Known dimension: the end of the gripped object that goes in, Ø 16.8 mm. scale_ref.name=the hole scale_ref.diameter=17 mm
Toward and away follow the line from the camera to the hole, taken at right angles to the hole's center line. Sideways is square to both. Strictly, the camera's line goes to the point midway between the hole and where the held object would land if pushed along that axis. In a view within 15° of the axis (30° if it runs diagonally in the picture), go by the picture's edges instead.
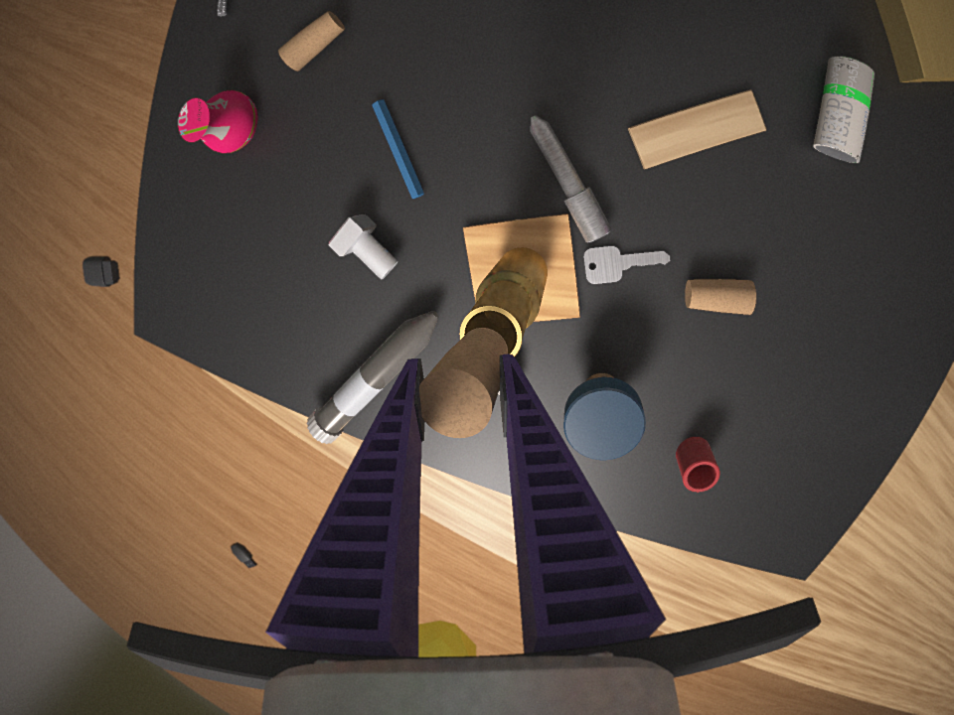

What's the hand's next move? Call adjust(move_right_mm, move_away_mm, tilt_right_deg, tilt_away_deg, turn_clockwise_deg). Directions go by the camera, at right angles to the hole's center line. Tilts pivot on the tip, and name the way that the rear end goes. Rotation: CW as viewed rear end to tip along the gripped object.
adjust(-0.2, 0.0, 1, -1, 0)
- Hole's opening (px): (490, 336)
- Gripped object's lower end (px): (483, 350)
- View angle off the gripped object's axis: 24.0°
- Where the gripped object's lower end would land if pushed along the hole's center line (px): (491, 336)
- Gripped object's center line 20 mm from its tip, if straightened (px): (470, 378)
